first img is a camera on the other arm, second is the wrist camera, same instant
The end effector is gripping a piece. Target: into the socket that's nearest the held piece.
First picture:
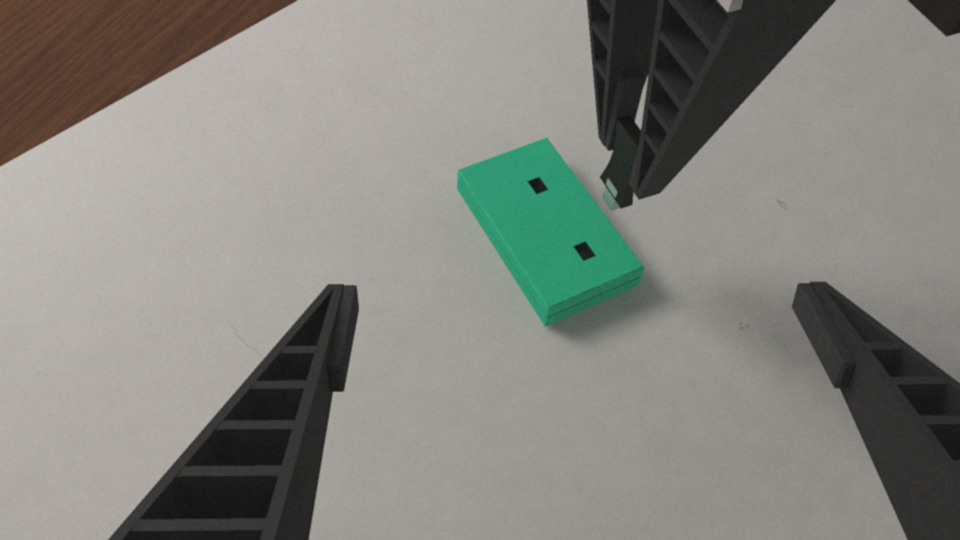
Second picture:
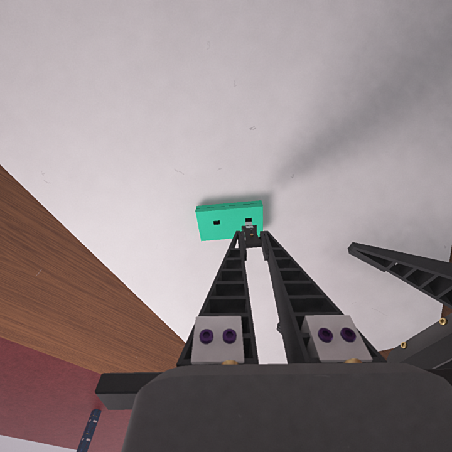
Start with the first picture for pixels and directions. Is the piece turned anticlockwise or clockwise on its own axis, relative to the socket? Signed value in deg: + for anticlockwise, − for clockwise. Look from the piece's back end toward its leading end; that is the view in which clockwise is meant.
-2
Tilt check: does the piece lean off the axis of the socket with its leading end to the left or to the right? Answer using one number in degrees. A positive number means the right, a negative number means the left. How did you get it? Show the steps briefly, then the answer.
Leading end at (611, 202)
20 mm back along its center line: (629, 149)
If it were straight, that would be at (625, 147)
The difference has a component of 4.5 px to the right
At about 4.39 px/mm, that's 4.5 / 4.39 = 1.0 mm
Its back end leans asin(1.0 / 20) = 3° that way, so its leading end points to the left
Final answer: -3
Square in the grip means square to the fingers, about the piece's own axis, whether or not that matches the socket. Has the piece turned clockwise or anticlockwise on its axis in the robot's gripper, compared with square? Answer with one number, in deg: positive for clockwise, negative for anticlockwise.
-3
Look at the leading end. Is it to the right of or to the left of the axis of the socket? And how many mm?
Right, 4.0 mm
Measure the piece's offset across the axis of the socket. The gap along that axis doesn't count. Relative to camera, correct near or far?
Near
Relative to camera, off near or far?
Far
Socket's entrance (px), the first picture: (584, 251)
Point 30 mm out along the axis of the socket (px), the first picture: (601, 175)
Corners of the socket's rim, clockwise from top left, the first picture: (572, 246), (585, 241), (596, 255), (583, 261)
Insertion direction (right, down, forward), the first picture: [-0.03, 0.57, 0.82]
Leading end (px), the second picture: (248, 223)
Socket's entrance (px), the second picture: (248, 220)
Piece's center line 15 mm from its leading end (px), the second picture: (251, 235)
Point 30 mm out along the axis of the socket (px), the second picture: (252, 244)
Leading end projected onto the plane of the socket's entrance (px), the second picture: (246, 212)
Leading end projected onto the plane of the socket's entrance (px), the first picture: (603, 238)
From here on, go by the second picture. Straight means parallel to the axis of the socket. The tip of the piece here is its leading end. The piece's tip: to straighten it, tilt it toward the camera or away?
Toward, by 2°.
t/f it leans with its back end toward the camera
true
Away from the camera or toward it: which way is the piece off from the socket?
toward
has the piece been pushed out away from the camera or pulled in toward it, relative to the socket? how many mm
pulled in toward the camera, 6.8 mm
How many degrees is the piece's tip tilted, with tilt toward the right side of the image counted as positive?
-2°
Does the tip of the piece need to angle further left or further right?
Further right
